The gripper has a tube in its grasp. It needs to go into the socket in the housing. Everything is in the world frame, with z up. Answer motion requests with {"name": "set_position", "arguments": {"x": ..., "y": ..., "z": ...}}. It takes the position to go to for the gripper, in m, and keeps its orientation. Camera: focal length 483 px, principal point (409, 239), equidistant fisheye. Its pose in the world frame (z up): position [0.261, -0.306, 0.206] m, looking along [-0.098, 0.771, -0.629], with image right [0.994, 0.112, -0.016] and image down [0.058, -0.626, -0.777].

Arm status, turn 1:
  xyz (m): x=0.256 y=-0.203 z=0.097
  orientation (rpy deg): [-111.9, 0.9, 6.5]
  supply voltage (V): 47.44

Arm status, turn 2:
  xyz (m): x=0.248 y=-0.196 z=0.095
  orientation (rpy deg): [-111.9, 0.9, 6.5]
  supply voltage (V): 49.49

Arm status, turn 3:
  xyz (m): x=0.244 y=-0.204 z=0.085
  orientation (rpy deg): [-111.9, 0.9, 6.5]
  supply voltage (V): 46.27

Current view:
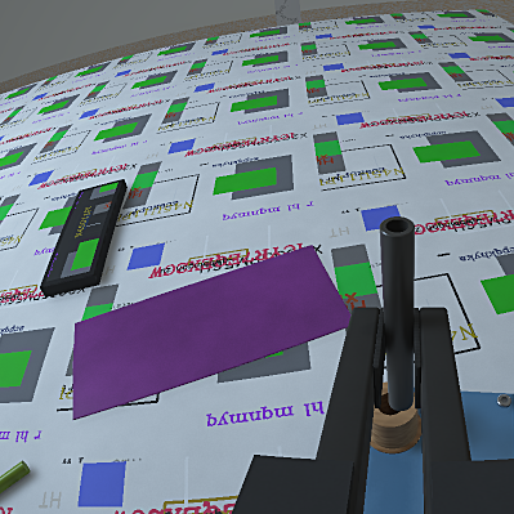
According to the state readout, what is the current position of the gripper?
x=0.244 y=-0.204 z=0.085

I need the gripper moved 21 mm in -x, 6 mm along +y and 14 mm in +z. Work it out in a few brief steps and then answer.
Now at x=0.244 y=-0.204 z=0.085
Move by x=-0.021 y=0.006 z=0.014
x: 0.244 - 0.021 = 0.223
y: -0.204 + 0.006 = -0.198
z: 0.085 + 0.014 = 0.099
Answer: {"name": "set_position", "arguments": {"x": 0.223, "y": -0.198, "z": 0.099}}
